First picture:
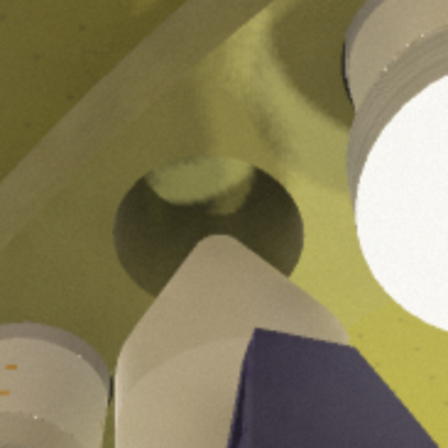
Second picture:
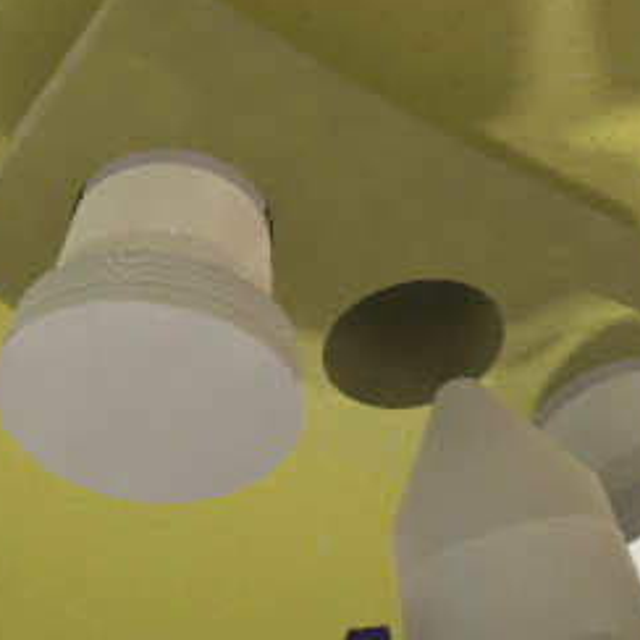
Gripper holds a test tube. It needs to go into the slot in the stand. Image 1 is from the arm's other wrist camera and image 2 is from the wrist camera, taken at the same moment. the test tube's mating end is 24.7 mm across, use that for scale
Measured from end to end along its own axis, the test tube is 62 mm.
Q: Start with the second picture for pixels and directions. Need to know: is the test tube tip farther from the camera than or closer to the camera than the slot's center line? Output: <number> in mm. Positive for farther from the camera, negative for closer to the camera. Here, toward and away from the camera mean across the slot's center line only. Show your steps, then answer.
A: The second picture: tip at [458, 392], slot at [415, 348]
The first picture: tip at [218, 255], slot at [208, 238]
Let g be the gap along the axis, d the offset away from the second picture's camera, and s the offset to the right in the second picture
s ≈ 3.9 mm
In the second picture it looks 8.0 mm out along the axis: 0.67 g + 0.74 d - 0.02 s = 8.0
In the first picture it looks 1.4 mm across the axis (right is positive): 0.99 d - 0.13 s = 1.4
Solving: g = 9.9 mm, d = 1.9 mm
=> 1.9
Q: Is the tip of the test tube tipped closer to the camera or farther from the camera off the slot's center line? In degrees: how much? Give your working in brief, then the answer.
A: Tip at [458, 392]
30 mm back along its center line: [510, 571]
If it were straight, that would be at [511, 558]
The difference has a component of 13.2 px farther from the camera
At about 4.21 px/mm, that's 13.2 / 4.21 = 3.1 mm
Its tail end leans asin(3.1 / 30) = 6° that way, so its tip points closer to the camera
=> 6 degrees closer
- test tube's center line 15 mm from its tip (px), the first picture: [229, 332]
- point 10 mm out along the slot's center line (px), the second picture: [427, 393]
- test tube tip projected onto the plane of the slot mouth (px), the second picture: [444, 348]
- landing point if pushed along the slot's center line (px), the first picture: [220, 213]
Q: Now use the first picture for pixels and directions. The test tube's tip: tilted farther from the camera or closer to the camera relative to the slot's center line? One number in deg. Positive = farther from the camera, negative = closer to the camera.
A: 0
